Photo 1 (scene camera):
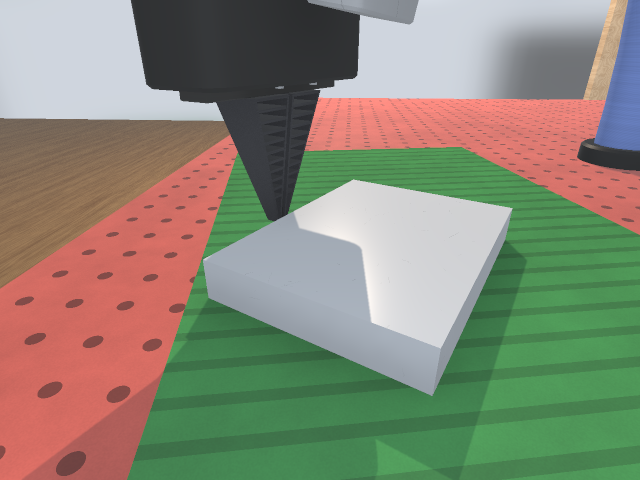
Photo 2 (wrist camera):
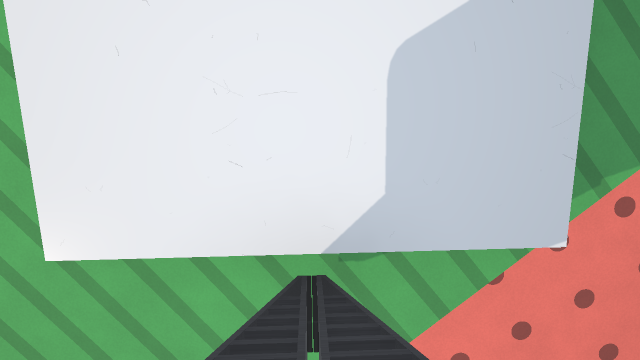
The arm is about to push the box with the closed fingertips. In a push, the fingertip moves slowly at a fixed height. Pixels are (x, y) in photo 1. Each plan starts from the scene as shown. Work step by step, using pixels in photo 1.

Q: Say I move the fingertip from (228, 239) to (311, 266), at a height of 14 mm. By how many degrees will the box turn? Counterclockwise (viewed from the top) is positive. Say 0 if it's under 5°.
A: Center of mass: (378, 247)
Looking along the push, its line passes 44 mm right of the center of mass.
Pushing on the right turns it counterclockwise.
Answer: 18

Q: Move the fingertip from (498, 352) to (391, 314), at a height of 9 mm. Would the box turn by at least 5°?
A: Center of mass: (378, 247)
Looking along the push, its line passes 55 mm left of the center of mass.
Pushing on the left turns it clockwise.
Answer: Yes.
